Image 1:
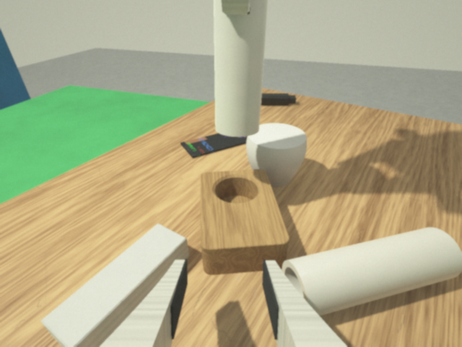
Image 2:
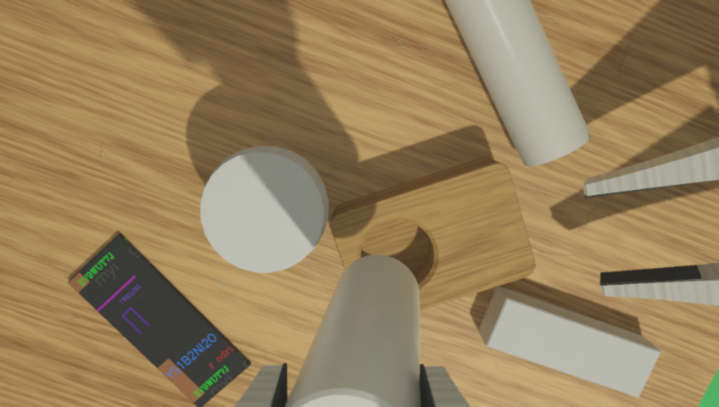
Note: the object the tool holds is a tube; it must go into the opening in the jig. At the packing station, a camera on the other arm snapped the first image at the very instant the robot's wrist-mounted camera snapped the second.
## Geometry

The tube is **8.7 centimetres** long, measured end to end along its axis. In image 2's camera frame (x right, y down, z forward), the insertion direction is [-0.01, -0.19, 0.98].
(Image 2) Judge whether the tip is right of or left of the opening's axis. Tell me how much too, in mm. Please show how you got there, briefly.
Tip at [377, 294], opening at [397, 256]
Gap along the axis ≈ 39.4 mm
Pushed straight in, it lands at [373, 260]
Its miss has a component of 24.1 px left
Scale that way ≈ 2.46 px/mm
Offset = 24.1 / 2.46 = 9.8 mm
=> left, 9.8 mm
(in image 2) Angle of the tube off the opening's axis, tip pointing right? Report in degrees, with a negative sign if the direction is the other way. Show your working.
Tip at [377, 294]
50 mm back along its center line: [363, 364]
If it were straight, that would be at [385, 365]
The difference has a component of 21.1 px left
At about 4.02 px/mm, that's 21.1 / 4.02 = 5.2 mm
Its back end leans asin(5.2 / 50) = 6° that way, so its tip points right
=> +6
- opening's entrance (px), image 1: [236, 187]
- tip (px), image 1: [237, 129]
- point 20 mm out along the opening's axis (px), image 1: [236, 163]
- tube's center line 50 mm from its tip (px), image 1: [239, 41]
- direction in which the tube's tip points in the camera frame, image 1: [-0.01, 0.87, 0.49]
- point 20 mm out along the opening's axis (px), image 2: [401, 272]
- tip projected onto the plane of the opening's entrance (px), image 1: [237, 179]
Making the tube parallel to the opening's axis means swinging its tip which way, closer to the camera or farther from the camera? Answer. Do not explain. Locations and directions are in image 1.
farther
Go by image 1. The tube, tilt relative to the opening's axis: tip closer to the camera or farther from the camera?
closer
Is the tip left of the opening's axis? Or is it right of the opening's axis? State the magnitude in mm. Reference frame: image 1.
right, 0.4 mm
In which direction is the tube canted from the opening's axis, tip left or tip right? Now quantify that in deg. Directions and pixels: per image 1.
left, 1°
